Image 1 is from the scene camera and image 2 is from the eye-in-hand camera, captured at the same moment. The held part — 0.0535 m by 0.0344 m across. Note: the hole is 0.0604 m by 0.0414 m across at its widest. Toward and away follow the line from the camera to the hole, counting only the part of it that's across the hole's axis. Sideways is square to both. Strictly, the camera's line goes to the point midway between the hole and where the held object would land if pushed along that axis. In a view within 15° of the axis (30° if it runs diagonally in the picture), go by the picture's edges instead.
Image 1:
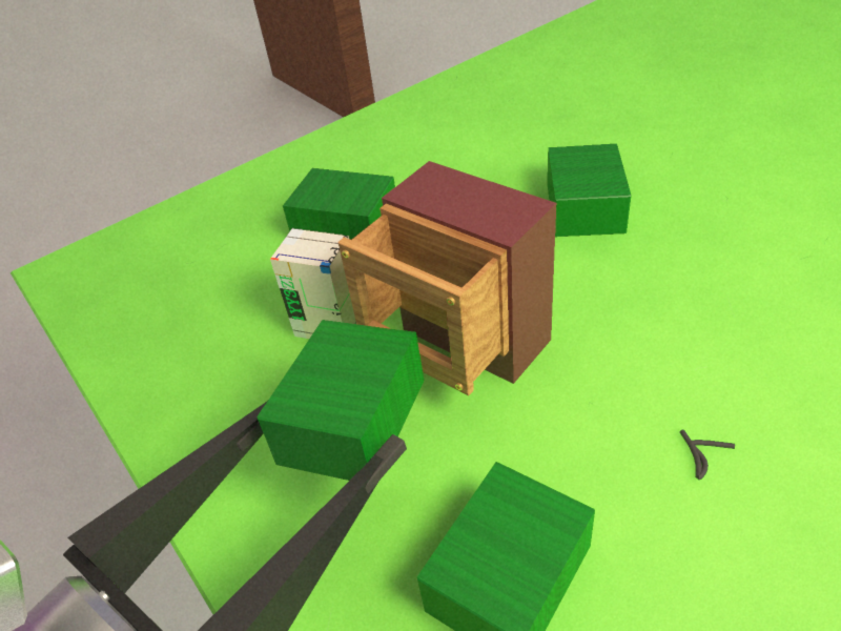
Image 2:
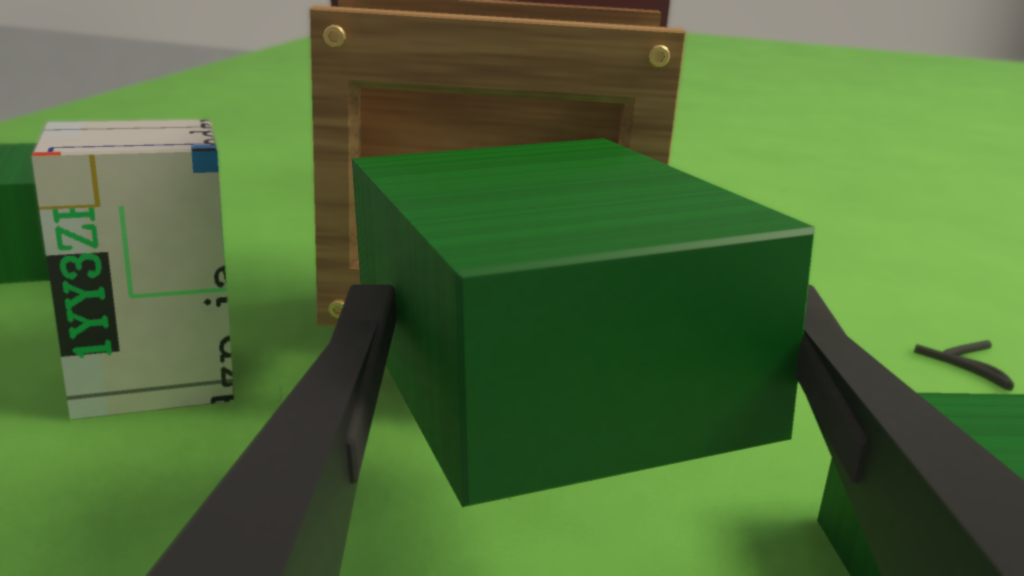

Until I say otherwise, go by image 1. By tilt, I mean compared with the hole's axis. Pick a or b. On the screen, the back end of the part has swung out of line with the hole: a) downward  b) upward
a

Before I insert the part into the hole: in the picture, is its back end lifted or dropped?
Dropped

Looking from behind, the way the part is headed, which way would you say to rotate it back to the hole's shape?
Clockwise.

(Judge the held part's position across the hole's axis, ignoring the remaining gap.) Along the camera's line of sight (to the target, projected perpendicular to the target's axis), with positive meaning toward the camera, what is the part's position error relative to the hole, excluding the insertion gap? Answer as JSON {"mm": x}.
{"mm": -1.5}

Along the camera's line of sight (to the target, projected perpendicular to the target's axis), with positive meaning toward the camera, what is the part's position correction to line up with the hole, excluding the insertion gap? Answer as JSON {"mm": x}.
{"mm": 1.5}

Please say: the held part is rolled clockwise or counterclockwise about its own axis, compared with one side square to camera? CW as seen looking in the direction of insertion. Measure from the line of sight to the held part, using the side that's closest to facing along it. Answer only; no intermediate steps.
Counterclockwise

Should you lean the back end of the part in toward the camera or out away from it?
away

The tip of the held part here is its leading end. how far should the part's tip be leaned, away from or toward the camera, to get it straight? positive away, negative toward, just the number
-15°

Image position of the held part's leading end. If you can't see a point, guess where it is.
(374, 349)

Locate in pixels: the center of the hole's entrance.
(402, 319)

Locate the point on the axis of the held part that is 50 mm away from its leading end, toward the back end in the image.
(335, 417)

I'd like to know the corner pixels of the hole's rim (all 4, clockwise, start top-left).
(356, 272), (443, 312), (449, 366), (367, 325)

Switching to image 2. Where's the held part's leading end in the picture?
(483, 228)

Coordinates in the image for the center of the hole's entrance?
(487, 186)

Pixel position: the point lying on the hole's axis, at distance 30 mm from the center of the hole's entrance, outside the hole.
(484, 228)

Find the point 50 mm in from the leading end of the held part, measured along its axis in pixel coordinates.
(579, 311)

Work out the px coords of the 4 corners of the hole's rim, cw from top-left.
(356, 89), (625, 105), (607, 275), (357, 261)

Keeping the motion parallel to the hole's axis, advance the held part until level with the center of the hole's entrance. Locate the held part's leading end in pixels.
(486, 193)

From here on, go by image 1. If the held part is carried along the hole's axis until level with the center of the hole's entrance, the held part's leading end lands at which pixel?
(403, 321)
